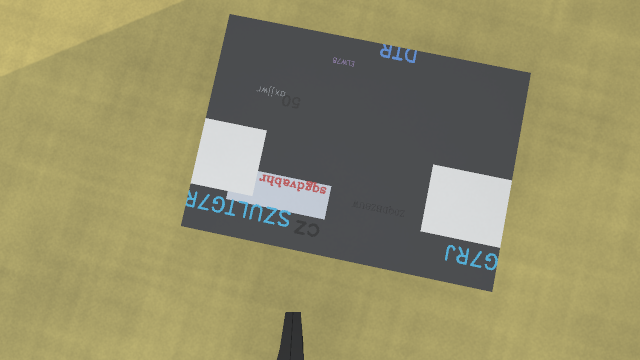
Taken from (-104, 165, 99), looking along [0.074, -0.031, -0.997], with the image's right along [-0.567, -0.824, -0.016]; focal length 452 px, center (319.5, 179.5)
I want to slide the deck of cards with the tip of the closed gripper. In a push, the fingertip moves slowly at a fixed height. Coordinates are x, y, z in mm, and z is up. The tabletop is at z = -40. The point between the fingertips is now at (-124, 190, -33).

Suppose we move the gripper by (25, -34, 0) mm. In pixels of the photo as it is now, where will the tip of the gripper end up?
(344, 185)

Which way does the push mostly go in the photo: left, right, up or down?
up

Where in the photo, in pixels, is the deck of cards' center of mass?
(355, 153)

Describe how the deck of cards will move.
It slides along with almost no turn.

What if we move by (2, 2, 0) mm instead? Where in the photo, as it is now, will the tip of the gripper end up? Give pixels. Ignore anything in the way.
(284, 323)

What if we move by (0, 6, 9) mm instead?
(274, 345)
